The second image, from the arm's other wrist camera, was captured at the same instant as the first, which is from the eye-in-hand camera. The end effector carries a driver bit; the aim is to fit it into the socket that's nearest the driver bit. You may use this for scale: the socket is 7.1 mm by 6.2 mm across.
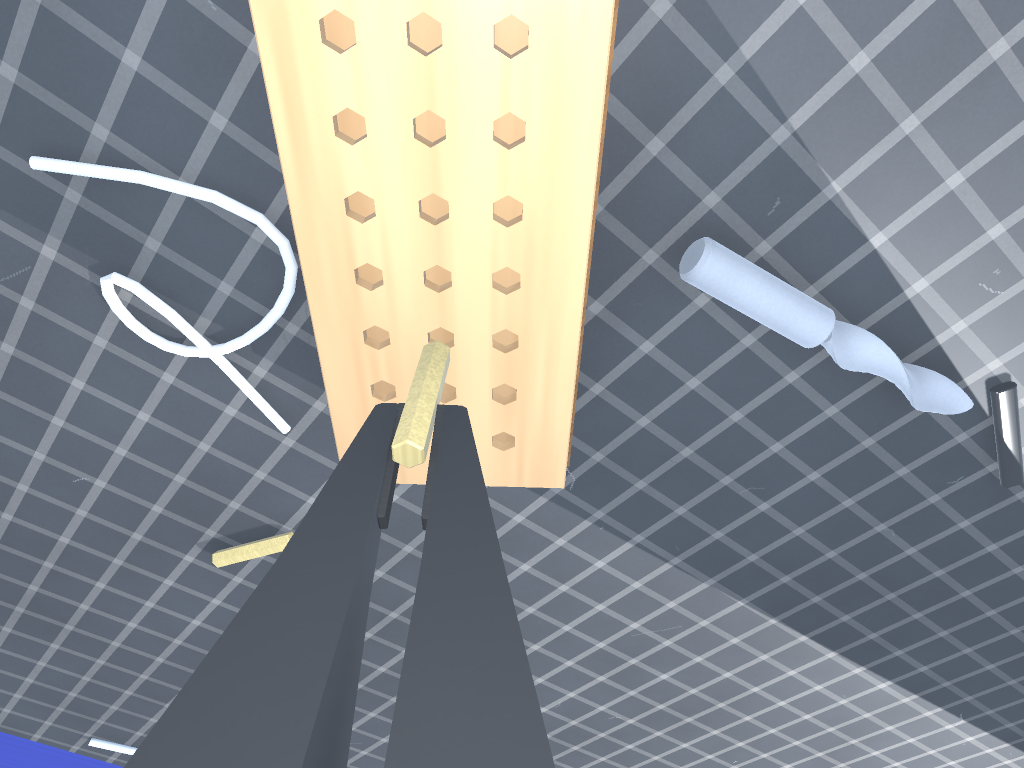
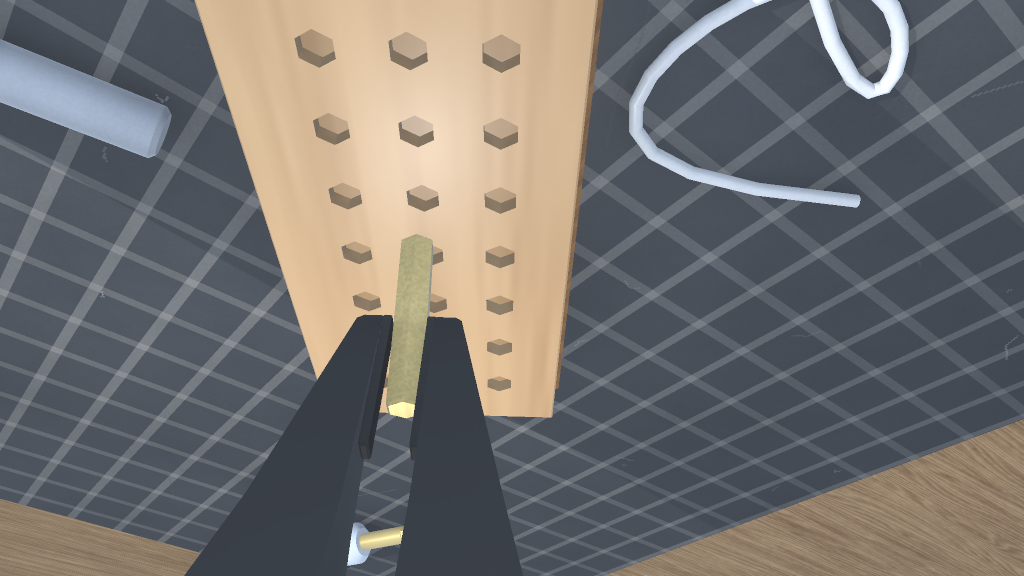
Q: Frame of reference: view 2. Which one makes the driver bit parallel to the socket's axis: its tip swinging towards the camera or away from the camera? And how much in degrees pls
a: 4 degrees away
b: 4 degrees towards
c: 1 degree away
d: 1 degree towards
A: a

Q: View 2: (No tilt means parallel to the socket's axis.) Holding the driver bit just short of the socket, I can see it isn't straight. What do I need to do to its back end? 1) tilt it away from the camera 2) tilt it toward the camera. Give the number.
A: 2

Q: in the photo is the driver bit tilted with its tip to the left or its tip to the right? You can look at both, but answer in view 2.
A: left

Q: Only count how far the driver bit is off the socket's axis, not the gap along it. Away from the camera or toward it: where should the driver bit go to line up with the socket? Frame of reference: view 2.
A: Toward it

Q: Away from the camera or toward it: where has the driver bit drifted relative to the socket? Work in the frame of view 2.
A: Away from it
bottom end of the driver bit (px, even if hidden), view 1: (437, 352)
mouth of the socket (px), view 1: (441, 339)
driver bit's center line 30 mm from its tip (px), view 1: (413, 436)
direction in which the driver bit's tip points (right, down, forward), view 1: [0.05, -0.56, 0.83]
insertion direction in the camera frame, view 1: [0.02, -0.62, 0.79]
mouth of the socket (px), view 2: (422, 198)
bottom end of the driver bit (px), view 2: (417, 243)
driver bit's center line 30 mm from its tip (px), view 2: (406, 380)
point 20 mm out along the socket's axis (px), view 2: (411, 274)
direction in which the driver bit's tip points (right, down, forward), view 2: [-0.01, -0.81, 0.59]
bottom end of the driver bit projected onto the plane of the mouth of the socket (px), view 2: (422, 210)
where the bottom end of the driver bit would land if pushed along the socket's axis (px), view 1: (441, 328)
